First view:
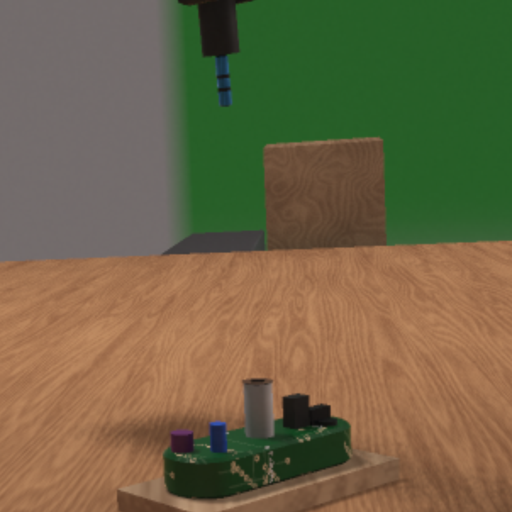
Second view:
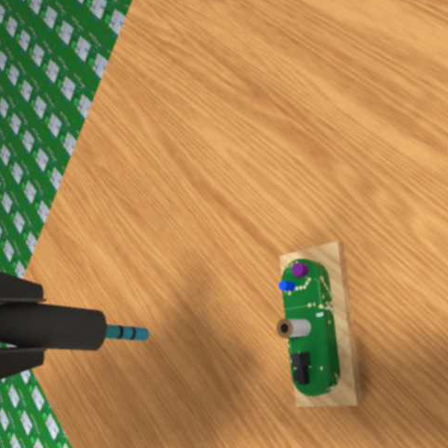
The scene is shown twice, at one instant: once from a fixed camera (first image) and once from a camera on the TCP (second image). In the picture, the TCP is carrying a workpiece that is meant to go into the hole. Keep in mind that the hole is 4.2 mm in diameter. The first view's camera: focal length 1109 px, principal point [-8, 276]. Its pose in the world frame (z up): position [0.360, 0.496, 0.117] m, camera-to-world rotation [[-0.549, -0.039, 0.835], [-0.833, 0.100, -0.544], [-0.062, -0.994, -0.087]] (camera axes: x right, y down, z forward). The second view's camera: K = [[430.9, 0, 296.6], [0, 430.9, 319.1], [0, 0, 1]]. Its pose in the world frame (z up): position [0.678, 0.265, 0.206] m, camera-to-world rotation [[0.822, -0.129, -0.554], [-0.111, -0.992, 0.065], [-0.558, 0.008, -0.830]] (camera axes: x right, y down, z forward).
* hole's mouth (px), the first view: [257, 381]
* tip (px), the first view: [225, 106]
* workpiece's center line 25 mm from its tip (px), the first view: [217, 13]
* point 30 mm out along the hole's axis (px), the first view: [252, 271]
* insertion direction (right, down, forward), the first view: [0.06, 0.99, 0.09]
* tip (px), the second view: [146, 334]
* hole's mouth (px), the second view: [284, 328]
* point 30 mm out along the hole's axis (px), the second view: [236, 330]
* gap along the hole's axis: 75.1 mm
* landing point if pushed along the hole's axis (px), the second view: [300, 327]
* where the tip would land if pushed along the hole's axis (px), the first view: [237, 377]
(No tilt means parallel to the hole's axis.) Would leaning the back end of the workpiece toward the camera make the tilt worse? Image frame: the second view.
No
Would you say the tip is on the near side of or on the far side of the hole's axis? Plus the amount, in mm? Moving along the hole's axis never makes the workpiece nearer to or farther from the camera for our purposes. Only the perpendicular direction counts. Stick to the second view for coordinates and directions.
near side, 8.1 mm
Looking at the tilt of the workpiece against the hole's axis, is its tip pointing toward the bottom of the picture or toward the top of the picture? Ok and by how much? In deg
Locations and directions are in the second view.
down, 6.3°
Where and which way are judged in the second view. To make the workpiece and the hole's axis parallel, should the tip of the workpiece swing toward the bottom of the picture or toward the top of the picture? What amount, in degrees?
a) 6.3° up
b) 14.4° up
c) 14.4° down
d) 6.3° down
a
